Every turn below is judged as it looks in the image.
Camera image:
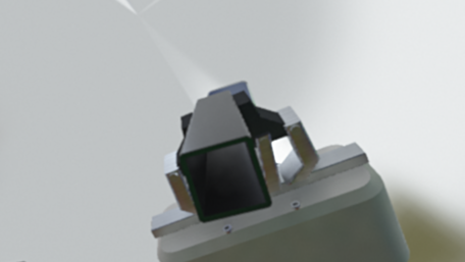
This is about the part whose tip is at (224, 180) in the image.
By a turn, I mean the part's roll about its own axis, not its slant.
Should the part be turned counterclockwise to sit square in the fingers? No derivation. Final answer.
yes
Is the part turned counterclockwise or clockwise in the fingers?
clockwise
